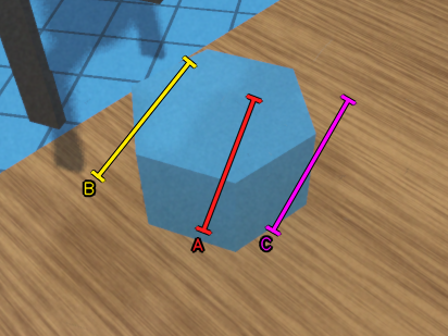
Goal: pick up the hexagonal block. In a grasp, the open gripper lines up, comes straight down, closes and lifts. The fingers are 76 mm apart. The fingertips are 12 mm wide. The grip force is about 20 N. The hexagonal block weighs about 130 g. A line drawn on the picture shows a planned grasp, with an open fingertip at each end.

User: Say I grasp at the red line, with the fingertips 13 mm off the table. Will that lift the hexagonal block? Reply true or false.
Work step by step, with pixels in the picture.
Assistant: Open fingertips: [203, 230] and [254, 98]
Way in: clear.
The fingers overlap it by 27 mm from their tips.
Width at the pads: 65 mm
Once gripped, the pads press on it about 5° from head-on.
Weight: about 130 g
Center of mass: [220, 146], 4 mm horizontally from the middle of where it's gripped
The pads can hold that.
Answer: true
